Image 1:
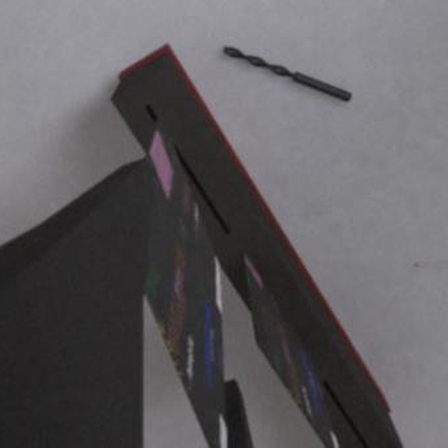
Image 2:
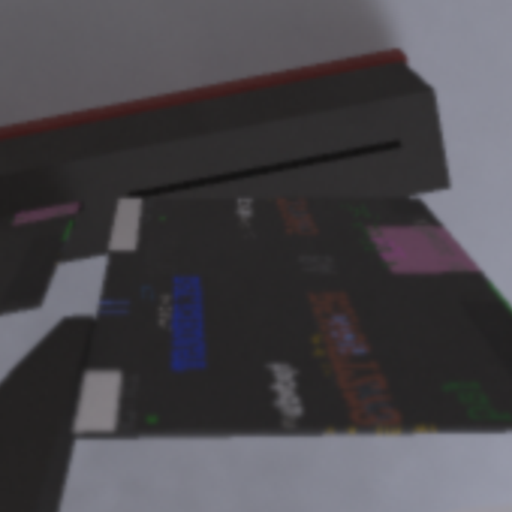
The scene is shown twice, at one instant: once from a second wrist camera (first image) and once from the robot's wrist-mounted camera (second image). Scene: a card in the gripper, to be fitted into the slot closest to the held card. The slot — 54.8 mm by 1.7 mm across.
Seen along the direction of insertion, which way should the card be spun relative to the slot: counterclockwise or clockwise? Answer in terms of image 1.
It should be spun counterclockwise.
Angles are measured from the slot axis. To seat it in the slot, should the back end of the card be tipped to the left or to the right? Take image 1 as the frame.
right
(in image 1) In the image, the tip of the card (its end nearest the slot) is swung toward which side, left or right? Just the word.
right
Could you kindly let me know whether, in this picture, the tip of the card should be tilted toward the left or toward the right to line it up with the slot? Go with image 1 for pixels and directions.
The tip should be tilted toward the left.
